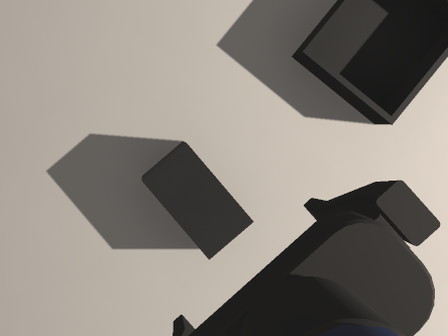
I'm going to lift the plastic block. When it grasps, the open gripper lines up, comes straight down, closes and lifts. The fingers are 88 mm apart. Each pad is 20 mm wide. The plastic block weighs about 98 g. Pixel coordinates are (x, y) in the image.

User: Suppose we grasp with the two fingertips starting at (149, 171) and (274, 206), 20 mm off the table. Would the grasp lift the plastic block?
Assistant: No
